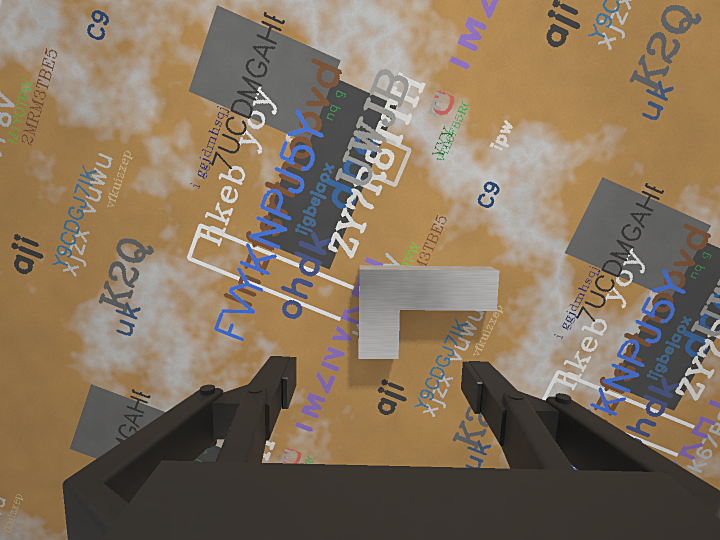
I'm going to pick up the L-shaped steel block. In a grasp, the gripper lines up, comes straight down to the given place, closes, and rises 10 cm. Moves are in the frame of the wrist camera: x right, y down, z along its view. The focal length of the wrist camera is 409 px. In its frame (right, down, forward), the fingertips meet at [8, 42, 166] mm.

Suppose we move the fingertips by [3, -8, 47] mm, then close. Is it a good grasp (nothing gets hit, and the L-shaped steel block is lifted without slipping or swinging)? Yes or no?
No

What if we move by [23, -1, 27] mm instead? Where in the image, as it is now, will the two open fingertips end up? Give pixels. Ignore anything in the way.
[354, 354] and [495, 358]

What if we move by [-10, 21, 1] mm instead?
[273, 420] and [436, 424]

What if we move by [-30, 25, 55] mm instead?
[256, 392] and [380, 395]

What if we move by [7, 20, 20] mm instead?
[318, 404] and [465, 408]

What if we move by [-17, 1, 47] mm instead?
[278, 349] and [406, 353]

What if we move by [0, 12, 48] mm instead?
[311, 370] and [438, 373]

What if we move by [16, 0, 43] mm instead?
[341, 350] and [471, 353]

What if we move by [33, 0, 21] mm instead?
[375, 359] and [521, 363]
